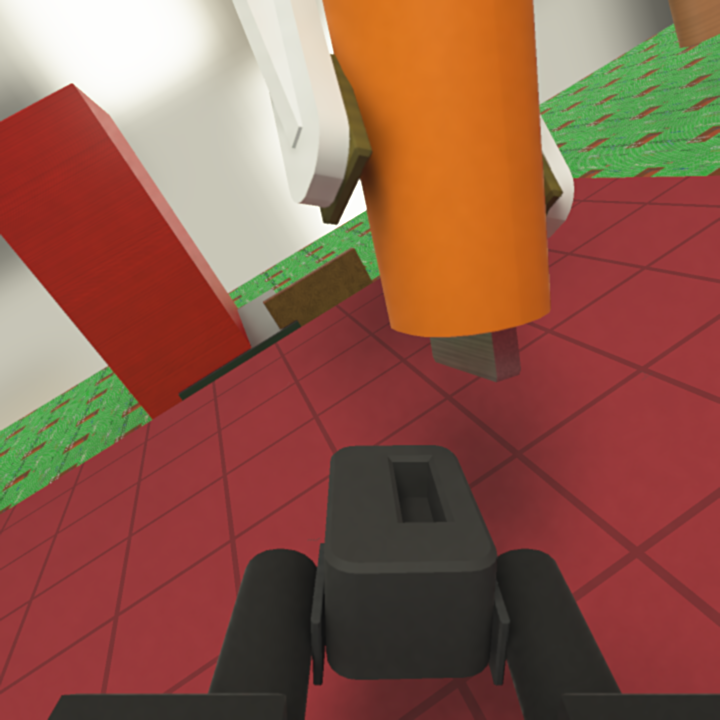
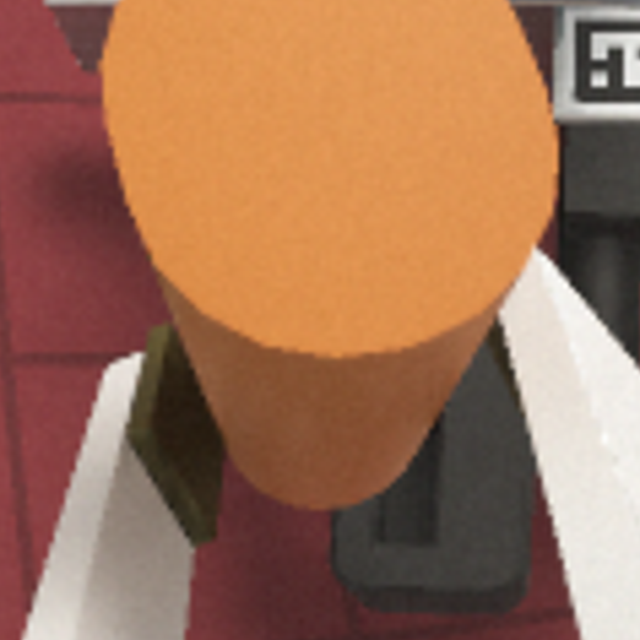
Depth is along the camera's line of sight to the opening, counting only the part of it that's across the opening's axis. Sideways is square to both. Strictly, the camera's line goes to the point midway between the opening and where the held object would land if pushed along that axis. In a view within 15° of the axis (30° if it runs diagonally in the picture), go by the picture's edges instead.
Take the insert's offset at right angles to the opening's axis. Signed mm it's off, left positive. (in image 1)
-7.3 mm

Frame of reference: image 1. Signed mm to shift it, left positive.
7.3 mm

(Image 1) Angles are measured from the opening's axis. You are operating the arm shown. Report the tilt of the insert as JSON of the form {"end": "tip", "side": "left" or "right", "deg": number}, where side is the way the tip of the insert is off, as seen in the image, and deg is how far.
{"end": "tip", "side": "right", "deg": 10}

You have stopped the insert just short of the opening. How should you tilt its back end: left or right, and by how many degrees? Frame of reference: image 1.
Right, 10°

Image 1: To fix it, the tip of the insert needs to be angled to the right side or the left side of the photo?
It needs to be angled to the left side.
